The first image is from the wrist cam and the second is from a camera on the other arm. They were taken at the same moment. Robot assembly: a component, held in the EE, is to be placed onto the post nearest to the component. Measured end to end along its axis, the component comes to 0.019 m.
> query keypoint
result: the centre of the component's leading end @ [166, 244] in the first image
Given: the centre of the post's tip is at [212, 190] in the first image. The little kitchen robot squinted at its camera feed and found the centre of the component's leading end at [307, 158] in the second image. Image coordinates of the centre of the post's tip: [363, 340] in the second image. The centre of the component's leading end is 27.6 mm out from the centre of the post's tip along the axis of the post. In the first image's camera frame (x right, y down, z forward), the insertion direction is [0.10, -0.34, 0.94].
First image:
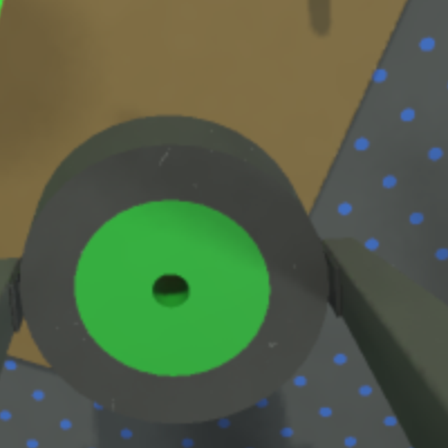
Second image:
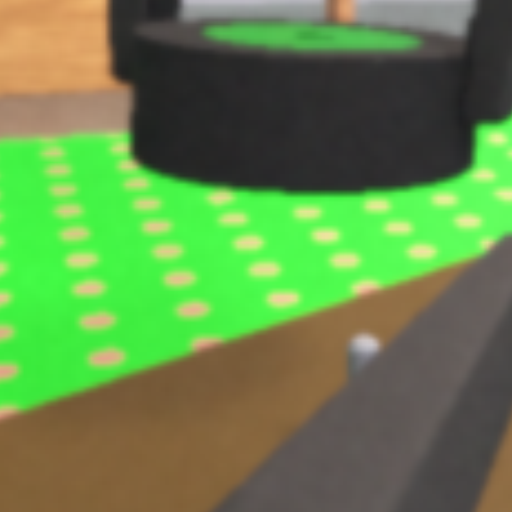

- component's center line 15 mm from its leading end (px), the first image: [169, 279]
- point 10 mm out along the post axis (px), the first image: [216, 209]
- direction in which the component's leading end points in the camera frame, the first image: [0.11, -0.26, 0.96]
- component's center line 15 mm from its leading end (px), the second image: [312, 64]
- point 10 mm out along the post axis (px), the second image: [364, 279]
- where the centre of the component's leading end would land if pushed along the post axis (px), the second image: [303, 324]
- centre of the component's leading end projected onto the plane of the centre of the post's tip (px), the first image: [161, 185]

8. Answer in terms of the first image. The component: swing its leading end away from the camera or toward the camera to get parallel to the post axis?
toward

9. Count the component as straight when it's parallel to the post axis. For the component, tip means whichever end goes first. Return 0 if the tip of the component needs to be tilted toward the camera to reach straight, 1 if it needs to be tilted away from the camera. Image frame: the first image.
0

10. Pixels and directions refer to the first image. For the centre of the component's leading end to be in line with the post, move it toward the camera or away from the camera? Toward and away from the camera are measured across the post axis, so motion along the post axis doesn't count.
away

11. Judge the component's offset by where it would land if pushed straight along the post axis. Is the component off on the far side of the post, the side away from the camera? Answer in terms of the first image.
No

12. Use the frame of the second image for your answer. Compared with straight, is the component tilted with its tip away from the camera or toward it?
It's tilted with its tip toward the camera.

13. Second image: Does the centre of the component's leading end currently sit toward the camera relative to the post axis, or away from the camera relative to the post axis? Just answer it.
away

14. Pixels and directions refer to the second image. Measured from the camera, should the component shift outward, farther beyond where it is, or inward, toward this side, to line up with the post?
Inward
